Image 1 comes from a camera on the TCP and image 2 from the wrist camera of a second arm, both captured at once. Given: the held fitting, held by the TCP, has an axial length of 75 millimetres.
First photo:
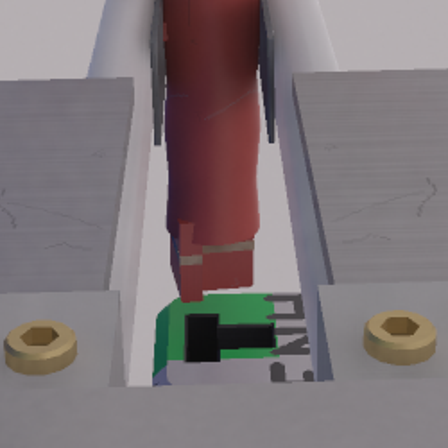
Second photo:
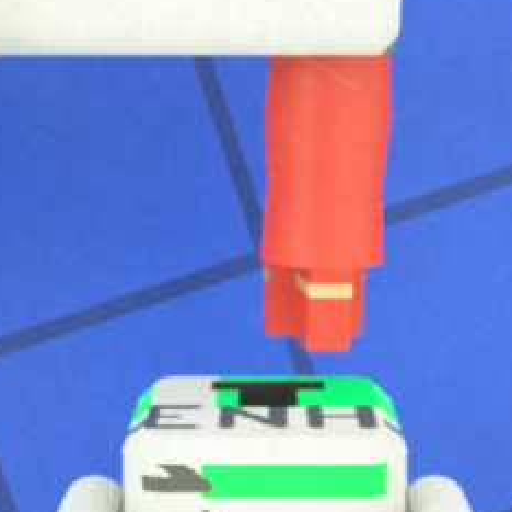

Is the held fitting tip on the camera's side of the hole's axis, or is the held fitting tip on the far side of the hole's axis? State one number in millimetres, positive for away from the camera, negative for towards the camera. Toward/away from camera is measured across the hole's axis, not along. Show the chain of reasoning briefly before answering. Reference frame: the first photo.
The first photo: tip at (213, 282), hole at (229, 336)
The second photo: tip at (318, 340), hole at (268, 393)
Let g be the gap along the axis, d the offset away from the first photo's camera, and s the offset to the right in the first photo
s ≈ -2.1 mm
In the first photo it looks 7.5 mm out along the axis: 0.85 g + 0.52 d = 7.5
In the second photo it looks 5.5 mm across the axis (right is positive): 1.0 d = 5.5
Solving: g = 5.5 mm, d = 5.5 mm
Answer: 5.5
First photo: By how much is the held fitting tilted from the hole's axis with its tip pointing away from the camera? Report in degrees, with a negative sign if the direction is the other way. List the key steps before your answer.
Tip at (213, 282)
30 mm back along its center line: (212, 81)
If it were straight, that would be at (207, 83)
The difference has a component of 2.3 px away from the camera
At about 2.6 px/mm, that's 2.3 / 2.6 = 0.9 mm
Its tail end leans asin(0.9 / 30) = 2° that way, so its tip points towards the camera
Answer: -2
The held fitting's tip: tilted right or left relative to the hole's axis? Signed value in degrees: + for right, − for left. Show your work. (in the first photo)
Tip at (213, 282)
30 mm back along its center line: (212, 81)
If it were straight, that would be at (207, 83)
The difference has a component of 4.6 px right
At about 7.5 px/mm, that's 4.6 / 7.5 = 0.6 mm
Its tail end leans asin(0.6 / 30) = 1° that way, so its tip points left
Answer: -1
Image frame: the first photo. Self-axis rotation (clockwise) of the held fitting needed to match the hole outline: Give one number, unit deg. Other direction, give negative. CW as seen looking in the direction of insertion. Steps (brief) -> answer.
Across its tip, its midline runs from (177, 285) to (248, 279)
Matched to the hole, that would run from (177, 283) to (249, 282)
So it's rolled about 9° counterclockwise
Answer: 9
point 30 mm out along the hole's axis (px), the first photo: (224, 136)
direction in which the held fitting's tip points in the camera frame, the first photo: [0.00, 0.95, 0.31]
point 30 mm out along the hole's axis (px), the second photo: (268, 107)
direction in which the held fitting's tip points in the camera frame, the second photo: [-0.03, 0.94, 0.35]
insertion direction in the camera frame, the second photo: [0.00, 0.94, 0.33]
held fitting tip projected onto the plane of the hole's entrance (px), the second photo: (317, 388)
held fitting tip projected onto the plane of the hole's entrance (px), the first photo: (214, 316)
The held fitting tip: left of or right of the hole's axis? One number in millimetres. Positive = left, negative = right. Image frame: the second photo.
-5.4
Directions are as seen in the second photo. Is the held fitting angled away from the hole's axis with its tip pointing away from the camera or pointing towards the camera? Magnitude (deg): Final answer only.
1 deg away
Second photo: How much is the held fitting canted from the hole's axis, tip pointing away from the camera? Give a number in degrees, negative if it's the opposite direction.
1
